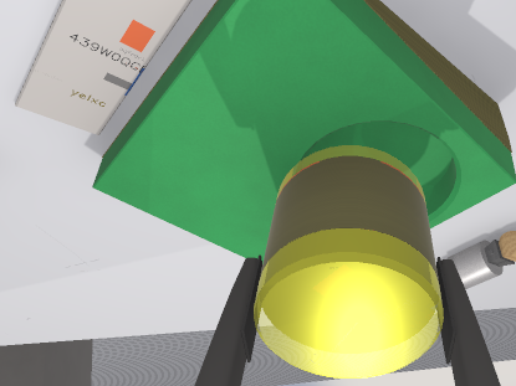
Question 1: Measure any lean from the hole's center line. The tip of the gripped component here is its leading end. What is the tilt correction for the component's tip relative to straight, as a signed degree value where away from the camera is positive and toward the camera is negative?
-15°
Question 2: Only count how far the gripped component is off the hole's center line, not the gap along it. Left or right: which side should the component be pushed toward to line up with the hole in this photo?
right
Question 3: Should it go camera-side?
Yes.
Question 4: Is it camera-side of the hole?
No.
